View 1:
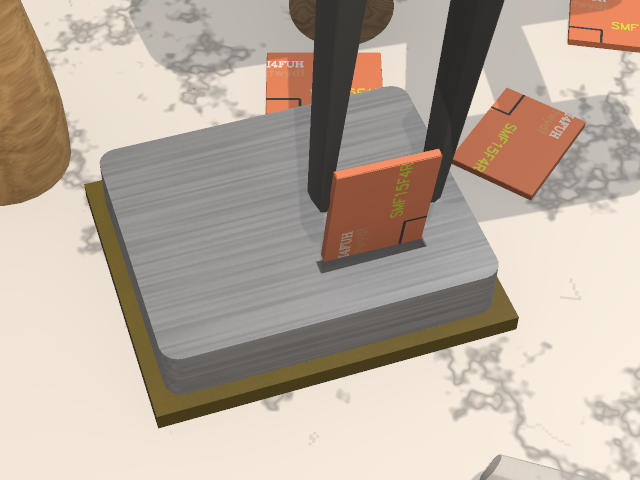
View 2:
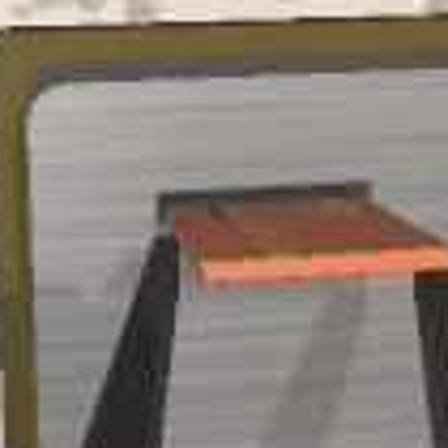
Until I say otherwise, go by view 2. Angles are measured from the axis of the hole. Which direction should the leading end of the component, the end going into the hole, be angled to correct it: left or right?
left
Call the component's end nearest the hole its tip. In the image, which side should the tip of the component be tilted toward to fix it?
Left
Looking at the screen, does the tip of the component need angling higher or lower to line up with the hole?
Higher
